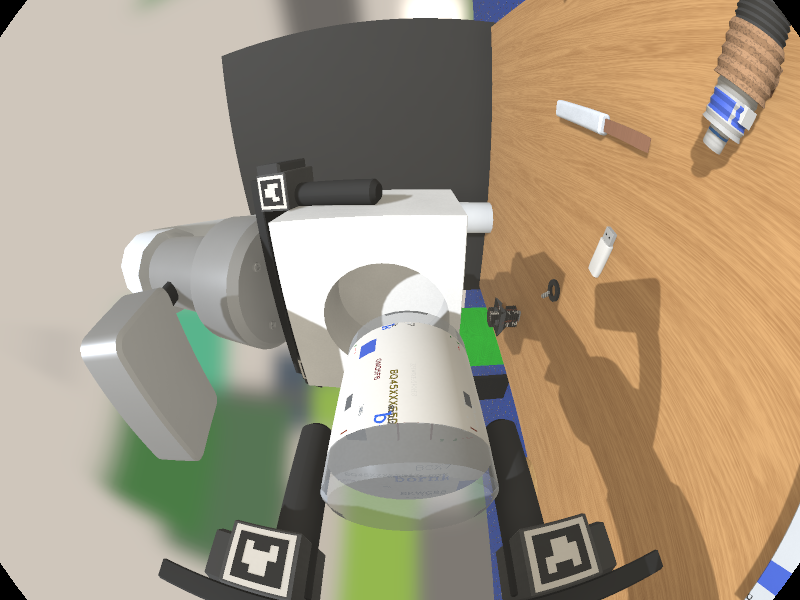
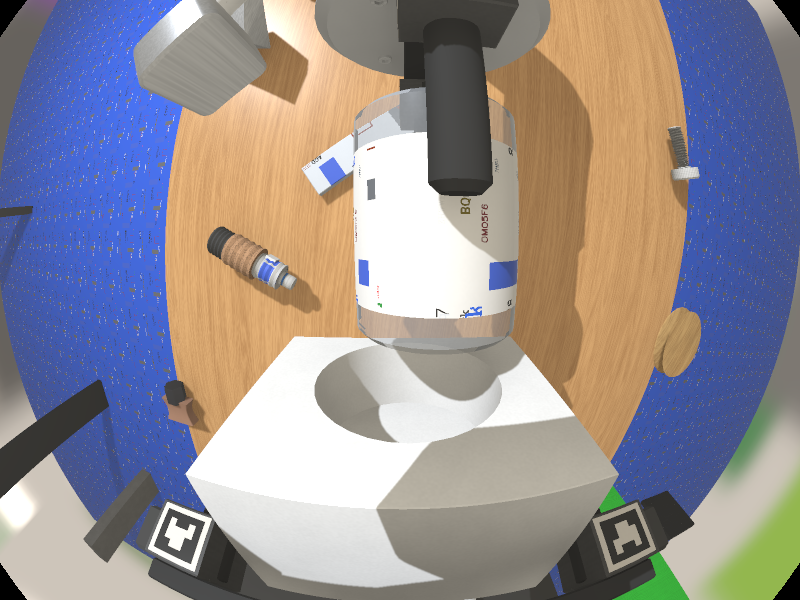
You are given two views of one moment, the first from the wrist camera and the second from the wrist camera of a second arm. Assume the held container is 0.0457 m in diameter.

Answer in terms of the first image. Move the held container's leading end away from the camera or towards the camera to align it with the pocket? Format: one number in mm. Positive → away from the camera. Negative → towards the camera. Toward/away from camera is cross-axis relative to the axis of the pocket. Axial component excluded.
-7

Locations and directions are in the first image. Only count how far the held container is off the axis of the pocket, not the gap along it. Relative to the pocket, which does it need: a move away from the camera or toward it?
toward

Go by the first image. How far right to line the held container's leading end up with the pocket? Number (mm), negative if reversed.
-10

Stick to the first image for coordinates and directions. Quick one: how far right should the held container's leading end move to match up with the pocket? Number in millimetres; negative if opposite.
-10

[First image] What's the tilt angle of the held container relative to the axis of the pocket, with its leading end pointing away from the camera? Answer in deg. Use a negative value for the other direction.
1
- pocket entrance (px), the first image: [385, 322]
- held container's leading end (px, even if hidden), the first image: [407, 357]
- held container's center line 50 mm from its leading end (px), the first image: [409, 472]
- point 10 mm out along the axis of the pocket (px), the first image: [383, 336]
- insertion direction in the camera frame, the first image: [0.06, -0.50, 0.86]
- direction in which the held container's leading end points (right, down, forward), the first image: [0.01, -0.49, 0.87]
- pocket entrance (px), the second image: [408, 379]
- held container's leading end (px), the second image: [435, 327]
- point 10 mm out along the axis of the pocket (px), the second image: [408, 347]
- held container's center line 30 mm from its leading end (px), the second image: [436, 224]
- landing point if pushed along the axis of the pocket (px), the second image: [433, 364]
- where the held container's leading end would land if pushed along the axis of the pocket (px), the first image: [408, 338]

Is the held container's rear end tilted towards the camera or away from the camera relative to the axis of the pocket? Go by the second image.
away

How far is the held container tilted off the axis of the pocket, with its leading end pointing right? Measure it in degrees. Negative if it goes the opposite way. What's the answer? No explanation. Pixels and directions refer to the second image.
1

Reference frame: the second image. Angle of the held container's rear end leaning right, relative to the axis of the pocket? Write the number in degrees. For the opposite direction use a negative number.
-1
